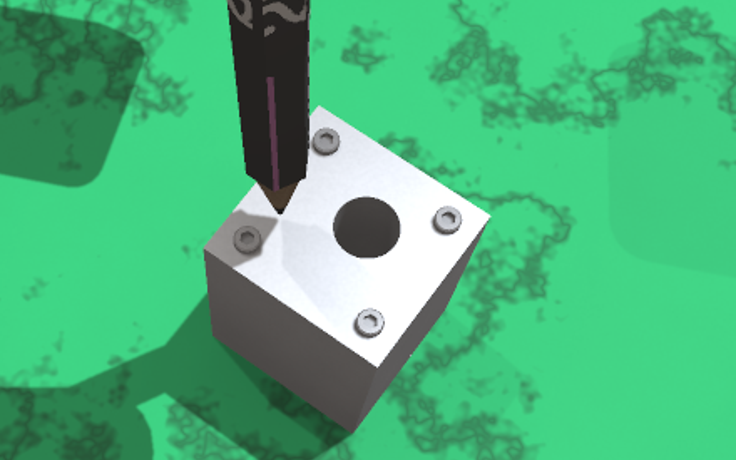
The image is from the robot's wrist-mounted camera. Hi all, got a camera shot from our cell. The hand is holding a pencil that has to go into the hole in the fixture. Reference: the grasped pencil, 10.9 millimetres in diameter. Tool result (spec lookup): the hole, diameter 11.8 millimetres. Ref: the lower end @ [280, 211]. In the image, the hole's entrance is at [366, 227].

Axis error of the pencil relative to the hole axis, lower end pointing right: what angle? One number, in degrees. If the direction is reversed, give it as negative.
3.0

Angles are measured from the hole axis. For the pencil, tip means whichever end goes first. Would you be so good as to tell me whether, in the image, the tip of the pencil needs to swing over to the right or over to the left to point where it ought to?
It needs to swing 3.0° over to the left.

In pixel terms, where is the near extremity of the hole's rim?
[362, 258]

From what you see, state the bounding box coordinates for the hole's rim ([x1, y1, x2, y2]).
[332, 196, 400, 258]

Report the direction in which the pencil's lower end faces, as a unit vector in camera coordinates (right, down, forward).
[0.07, 0.26, 0.96]

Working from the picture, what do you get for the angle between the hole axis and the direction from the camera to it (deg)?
26.7

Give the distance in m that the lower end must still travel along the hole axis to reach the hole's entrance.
0.0024 m

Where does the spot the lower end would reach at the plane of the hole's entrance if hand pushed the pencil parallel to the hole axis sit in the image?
[279, 218]
